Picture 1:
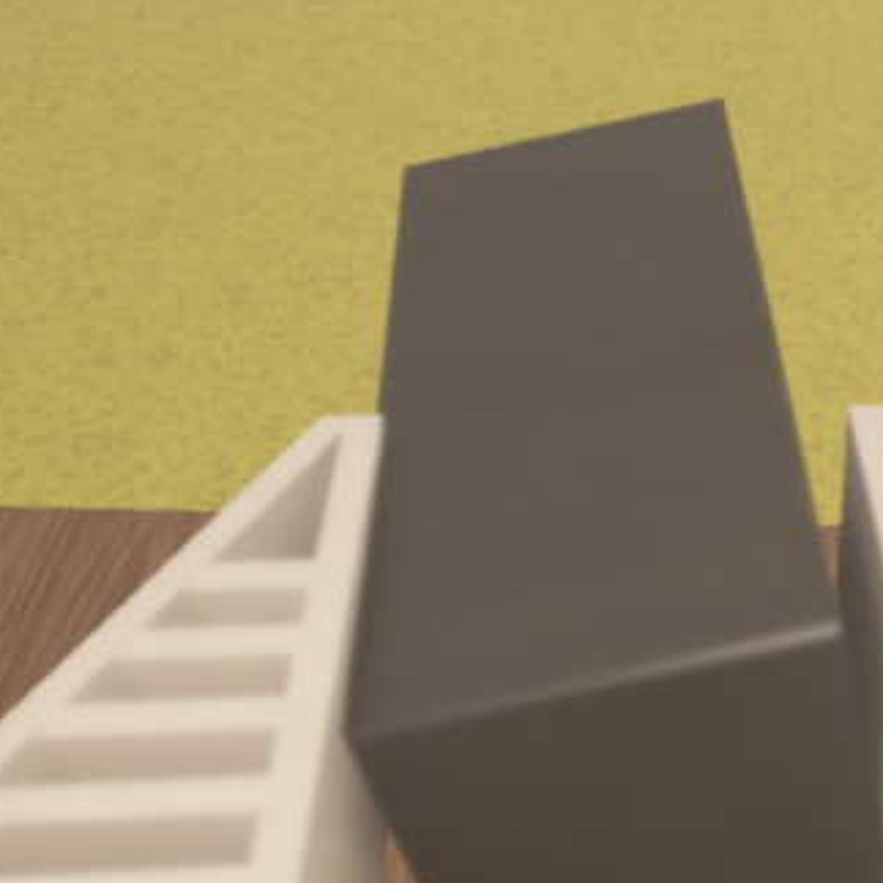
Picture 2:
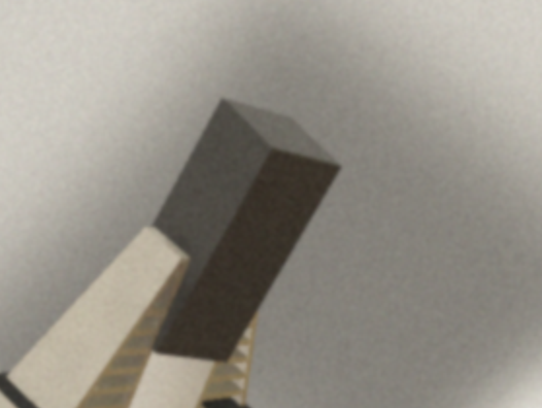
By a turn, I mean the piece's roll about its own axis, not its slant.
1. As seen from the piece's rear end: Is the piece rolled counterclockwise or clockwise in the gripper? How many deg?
12 deg counterclockwise
